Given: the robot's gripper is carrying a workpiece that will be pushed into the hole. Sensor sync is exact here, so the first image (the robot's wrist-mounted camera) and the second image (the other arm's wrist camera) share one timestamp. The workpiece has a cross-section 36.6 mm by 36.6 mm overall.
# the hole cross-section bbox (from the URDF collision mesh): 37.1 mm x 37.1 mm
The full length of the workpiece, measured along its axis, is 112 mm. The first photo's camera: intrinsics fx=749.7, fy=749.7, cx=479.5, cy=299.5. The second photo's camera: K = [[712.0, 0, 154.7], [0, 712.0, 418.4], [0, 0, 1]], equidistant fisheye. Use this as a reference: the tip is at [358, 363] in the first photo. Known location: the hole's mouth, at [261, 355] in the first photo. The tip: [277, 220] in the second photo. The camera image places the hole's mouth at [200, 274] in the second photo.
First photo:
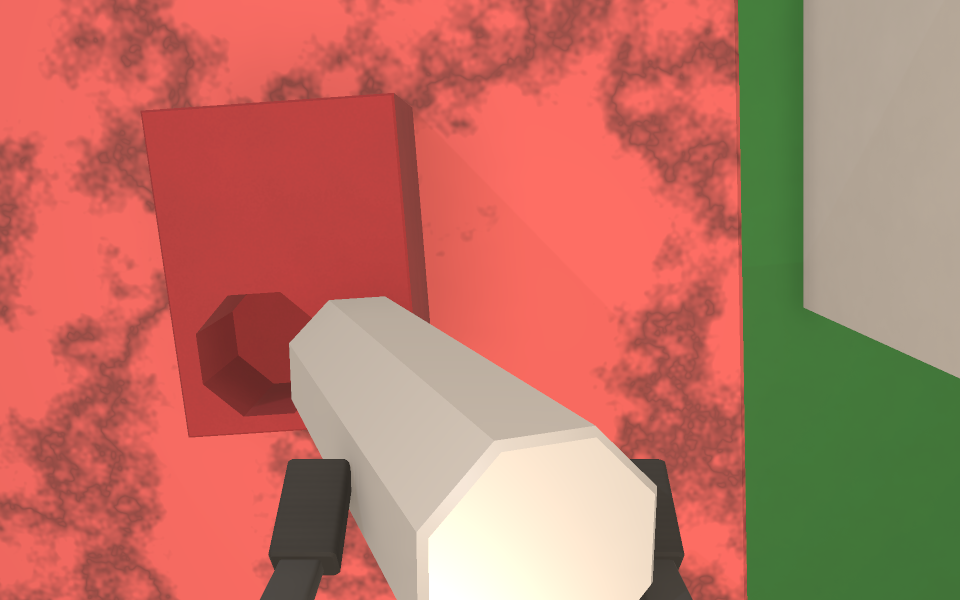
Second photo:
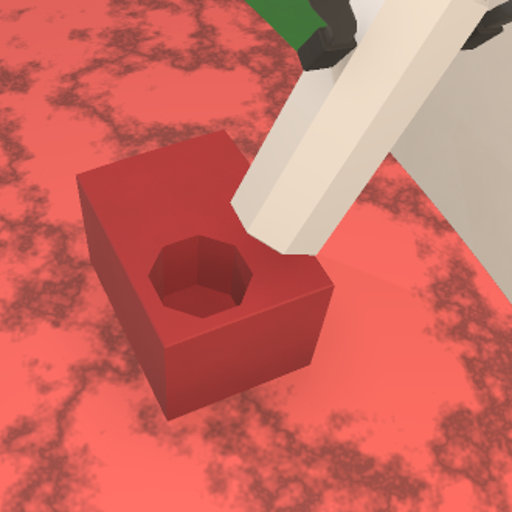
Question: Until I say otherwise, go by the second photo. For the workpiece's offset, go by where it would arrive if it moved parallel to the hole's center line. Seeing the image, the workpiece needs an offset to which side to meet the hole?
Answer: The left

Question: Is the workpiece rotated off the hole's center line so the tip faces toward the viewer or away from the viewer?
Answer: Toward

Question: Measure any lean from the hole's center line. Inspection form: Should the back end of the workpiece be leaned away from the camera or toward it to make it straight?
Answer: The back end should be leaned 11° toward the camera.

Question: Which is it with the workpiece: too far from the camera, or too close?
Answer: Too far from the camera, 16.3 mm.

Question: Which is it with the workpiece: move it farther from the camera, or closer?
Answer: Move it closer to the camera, 16.3 mm.

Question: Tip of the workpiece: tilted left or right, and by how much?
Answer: Left by 19°

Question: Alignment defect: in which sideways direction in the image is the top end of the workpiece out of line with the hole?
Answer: Right

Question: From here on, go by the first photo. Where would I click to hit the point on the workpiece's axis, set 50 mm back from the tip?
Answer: [412, 421]

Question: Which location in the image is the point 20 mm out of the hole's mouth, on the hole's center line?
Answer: [240, 374]

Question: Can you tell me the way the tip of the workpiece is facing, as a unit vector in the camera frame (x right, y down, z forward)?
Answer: [-0.38, -0.17, 0.91]

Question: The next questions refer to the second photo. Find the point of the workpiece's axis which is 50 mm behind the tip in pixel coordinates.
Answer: [342, 117]

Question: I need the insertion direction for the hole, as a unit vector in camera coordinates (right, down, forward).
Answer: [0.03, 0.43, 0.90]

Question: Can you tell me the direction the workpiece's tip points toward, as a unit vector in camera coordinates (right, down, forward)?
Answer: [-0.32, 0.52, 0.79]

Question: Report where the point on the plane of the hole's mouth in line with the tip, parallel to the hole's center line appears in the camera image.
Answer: [273, 249]

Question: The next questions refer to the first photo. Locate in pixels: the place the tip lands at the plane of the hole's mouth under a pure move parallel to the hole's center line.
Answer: [367, 347]
